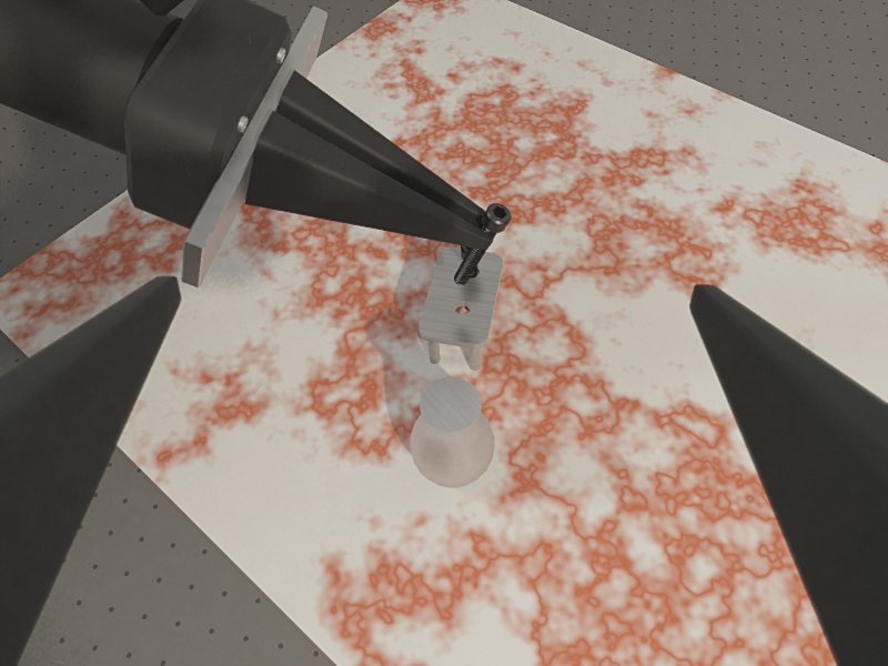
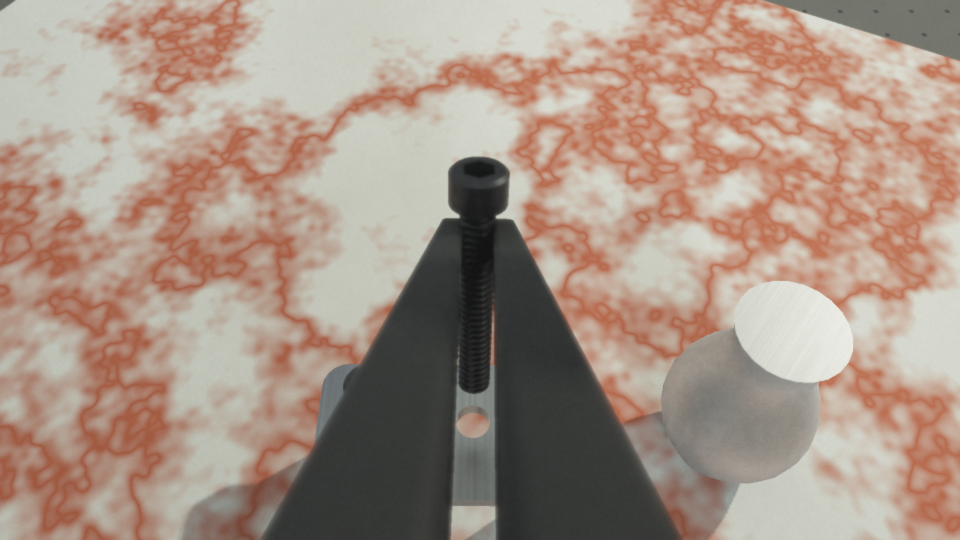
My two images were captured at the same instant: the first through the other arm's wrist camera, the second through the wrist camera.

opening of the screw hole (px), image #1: x=462, y=307
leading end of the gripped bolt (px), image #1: x=460, y=279
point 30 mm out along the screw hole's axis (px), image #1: x=462, y=264
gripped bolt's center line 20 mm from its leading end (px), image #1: x=476, y=252
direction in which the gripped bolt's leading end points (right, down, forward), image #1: [-0.28, 0.46, 0.84]
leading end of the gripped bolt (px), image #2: x=473, y=383
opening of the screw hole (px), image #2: x=472, y=421
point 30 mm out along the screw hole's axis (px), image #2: x=473, y=354
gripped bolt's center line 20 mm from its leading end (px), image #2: x=475, y=300
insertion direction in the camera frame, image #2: [-0.01, 0.56, 0.83]
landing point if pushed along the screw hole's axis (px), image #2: x=473, y=425
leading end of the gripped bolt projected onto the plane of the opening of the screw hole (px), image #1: x=460, y=307
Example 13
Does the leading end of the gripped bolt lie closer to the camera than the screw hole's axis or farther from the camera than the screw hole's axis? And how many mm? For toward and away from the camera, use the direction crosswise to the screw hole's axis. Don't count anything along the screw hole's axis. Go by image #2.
0.8 mm closer
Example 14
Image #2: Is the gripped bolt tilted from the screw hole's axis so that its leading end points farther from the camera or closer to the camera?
closer
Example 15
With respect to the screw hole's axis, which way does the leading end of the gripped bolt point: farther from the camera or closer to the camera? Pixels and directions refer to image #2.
closer
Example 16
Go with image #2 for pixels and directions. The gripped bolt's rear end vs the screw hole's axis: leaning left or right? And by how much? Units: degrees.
1° right
